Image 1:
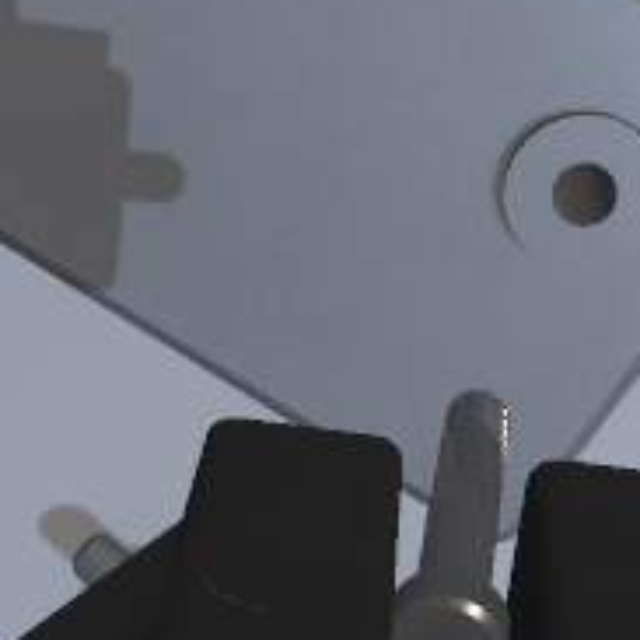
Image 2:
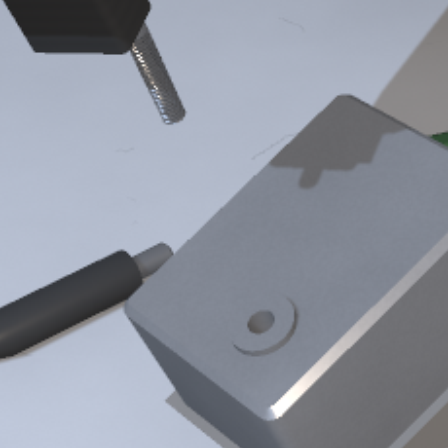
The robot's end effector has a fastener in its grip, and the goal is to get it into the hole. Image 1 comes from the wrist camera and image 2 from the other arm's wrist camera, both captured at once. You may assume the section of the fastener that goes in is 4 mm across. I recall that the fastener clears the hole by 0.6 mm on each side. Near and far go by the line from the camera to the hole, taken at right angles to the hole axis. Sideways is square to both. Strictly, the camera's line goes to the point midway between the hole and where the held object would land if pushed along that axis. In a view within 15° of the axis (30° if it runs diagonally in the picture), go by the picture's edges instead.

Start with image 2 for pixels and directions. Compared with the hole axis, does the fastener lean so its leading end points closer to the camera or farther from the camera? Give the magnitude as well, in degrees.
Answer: closer, 3°
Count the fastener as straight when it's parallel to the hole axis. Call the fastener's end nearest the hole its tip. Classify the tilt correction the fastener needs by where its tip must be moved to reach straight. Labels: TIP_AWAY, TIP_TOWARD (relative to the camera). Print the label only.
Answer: TIP_AWAY
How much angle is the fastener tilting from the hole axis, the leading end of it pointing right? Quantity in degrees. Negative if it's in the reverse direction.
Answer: -2
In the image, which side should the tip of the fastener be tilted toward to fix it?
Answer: Right
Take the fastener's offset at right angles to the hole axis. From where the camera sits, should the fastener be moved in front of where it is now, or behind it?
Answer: in front
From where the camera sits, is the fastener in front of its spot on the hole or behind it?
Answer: behind
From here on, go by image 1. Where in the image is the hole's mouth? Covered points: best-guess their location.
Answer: (584, 194)
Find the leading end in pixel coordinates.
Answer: (478, 418)
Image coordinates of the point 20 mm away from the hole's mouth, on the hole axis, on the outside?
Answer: (598, 273)
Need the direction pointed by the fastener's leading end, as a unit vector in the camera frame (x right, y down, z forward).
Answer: [0.09, -0.40, 0.91]
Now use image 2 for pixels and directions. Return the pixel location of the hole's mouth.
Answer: (261, 322)
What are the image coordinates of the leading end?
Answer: (174, 116)
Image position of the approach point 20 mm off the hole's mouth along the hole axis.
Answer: (222, 251)
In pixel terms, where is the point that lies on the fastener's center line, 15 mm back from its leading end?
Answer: (139, 40)
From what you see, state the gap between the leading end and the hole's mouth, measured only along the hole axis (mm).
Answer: 42.7 mm
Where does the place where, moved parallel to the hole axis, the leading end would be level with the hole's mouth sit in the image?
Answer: (262, 283)
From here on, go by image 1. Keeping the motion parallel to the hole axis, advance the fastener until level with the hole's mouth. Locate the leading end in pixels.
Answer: (475, 218)
